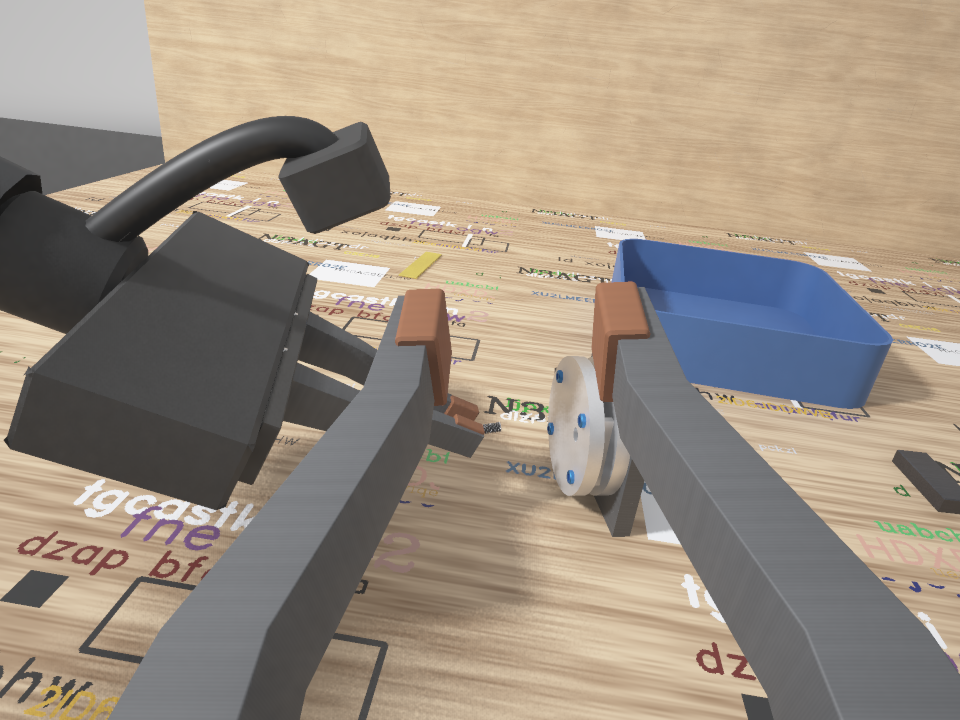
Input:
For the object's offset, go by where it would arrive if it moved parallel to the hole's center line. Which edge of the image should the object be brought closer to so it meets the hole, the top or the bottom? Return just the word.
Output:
bottom
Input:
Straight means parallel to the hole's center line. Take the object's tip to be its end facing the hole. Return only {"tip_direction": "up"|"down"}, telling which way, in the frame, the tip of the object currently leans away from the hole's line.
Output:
{"tip_direction": "up"}
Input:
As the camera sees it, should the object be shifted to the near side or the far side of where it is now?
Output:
the near side
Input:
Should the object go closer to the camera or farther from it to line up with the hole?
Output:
Closer
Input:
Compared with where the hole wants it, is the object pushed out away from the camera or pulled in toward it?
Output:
Pushed out
